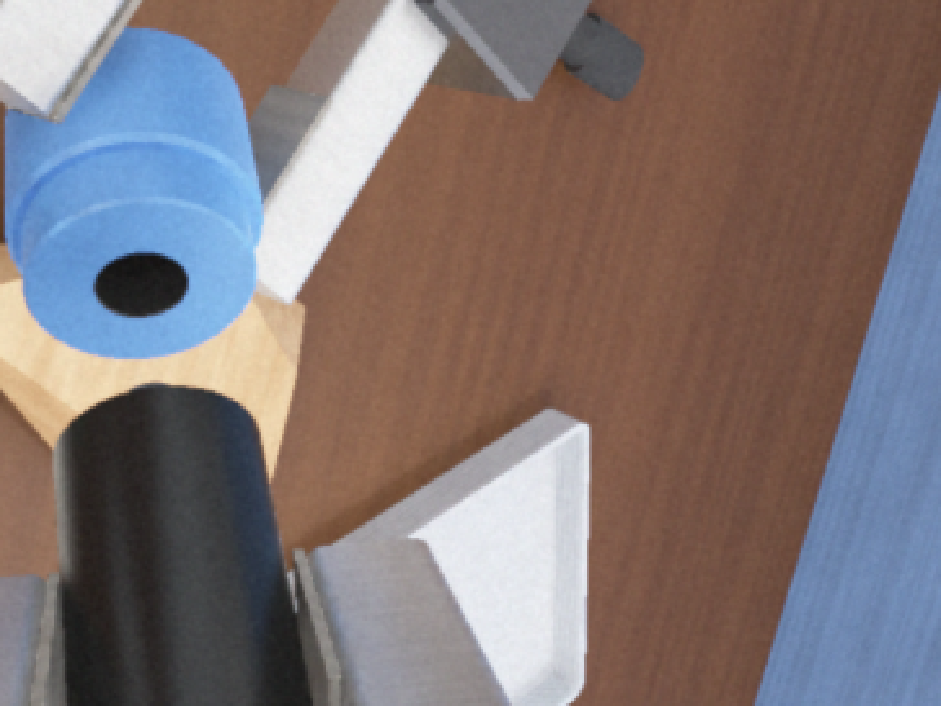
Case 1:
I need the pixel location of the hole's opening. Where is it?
(141, 285)
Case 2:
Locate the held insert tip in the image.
(151, 401)
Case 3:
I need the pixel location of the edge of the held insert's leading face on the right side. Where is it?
(181, 397)
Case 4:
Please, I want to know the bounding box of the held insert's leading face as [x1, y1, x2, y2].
[121, 381, 181, 420]
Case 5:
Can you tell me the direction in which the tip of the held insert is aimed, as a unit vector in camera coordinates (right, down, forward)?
[-0.16, -0.70, 0.70]
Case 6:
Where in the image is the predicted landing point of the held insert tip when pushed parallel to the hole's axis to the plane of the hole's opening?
(144, 322)
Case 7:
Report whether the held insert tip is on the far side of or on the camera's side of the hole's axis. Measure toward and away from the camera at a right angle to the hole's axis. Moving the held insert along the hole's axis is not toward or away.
Far side
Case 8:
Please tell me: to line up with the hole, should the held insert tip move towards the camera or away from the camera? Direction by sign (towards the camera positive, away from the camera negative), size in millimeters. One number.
5.1
